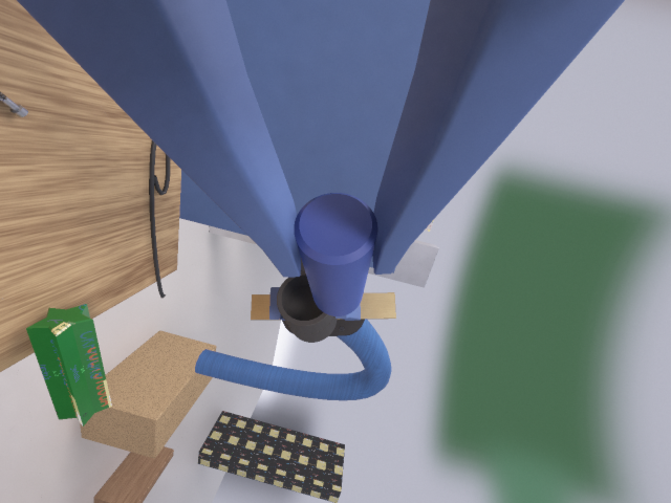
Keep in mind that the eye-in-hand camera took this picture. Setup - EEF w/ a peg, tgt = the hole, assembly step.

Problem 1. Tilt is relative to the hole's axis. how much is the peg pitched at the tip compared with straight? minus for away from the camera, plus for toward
-4°
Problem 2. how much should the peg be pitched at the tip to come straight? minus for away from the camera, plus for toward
+4°
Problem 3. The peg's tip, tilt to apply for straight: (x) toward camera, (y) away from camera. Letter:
x
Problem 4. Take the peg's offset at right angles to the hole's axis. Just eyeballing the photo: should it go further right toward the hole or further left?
It should go further left.
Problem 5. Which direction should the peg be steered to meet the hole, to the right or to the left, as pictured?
It should be steered to the left.
